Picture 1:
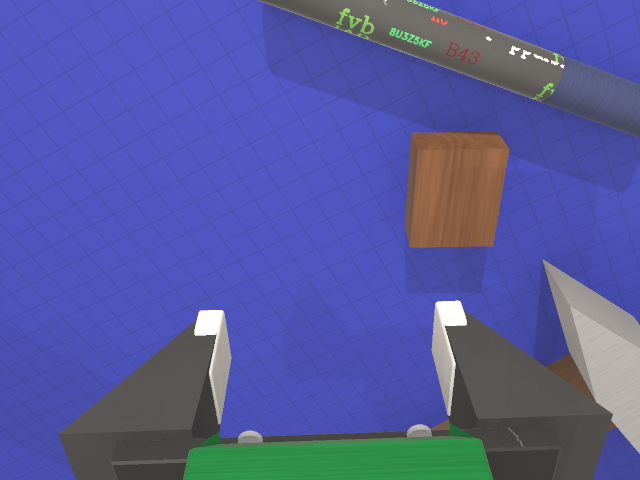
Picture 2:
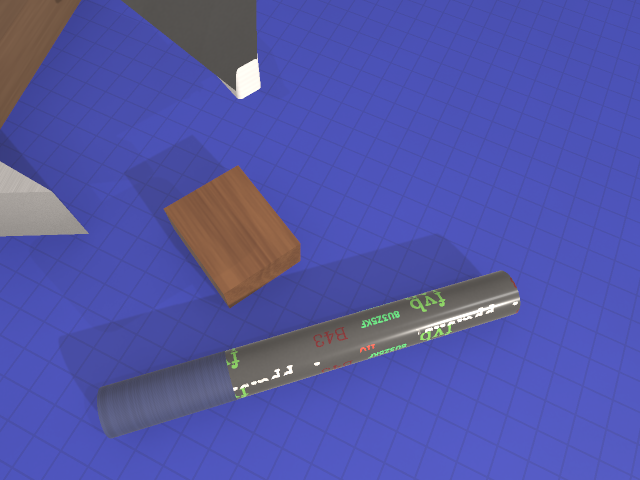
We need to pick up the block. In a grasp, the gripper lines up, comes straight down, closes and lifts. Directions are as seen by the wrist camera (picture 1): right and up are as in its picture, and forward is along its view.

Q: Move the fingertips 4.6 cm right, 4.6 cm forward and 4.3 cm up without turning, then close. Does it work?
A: Yes

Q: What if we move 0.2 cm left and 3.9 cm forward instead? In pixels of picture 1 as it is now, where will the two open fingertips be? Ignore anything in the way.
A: (238, 317) and (405, 310)

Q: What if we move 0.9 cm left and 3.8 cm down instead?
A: (198, 466) and (403, 459)
